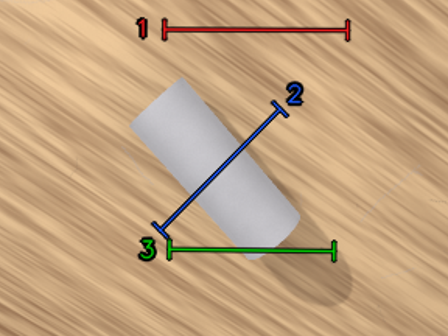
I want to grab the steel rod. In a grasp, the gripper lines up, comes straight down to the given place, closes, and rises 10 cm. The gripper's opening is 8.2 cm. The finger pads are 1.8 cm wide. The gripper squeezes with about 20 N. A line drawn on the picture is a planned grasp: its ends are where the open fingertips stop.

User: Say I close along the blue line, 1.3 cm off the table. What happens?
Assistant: It's held firmly, and lifts cleanly.
